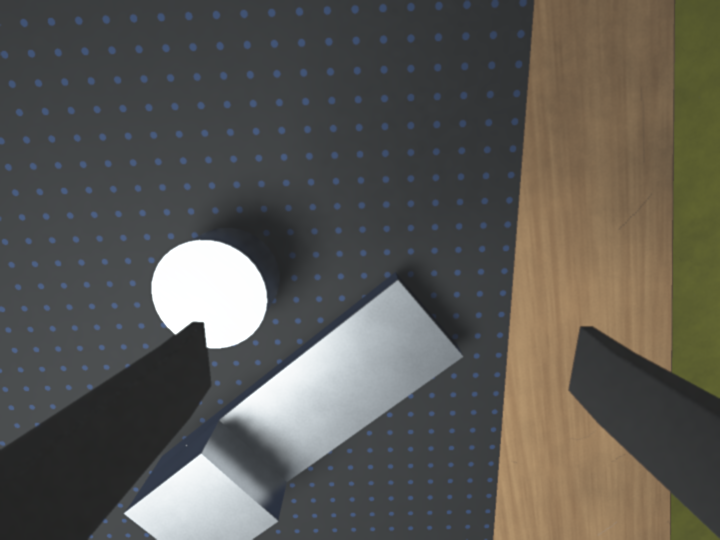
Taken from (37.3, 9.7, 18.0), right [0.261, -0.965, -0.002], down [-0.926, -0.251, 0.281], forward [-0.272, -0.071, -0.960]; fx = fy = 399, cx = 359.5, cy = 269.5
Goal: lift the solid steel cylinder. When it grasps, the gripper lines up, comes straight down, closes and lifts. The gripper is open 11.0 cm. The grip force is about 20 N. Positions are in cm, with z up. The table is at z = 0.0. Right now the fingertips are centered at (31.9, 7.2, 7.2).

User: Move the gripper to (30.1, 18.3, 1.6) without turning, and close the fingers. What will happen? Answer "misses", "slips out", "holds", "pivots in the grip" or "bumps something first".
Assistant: bumps something first

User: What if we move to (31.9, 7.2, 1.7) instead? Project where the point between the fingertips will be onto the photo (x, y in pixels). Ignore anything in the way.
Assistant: (382, 295)

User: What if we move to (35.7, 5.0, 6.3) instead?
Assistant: (497, 249)

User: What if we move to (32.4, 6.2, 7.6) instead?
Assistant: (431, 358)
